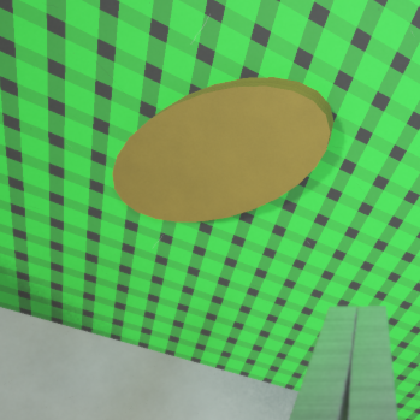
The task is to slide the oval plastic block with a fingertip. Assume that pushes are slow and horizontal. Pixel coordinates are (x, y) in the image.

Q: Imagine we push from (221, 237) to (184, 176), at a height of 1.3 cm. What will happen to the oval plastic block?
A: It slides, and turns clockwise by about 20° (seen from above).
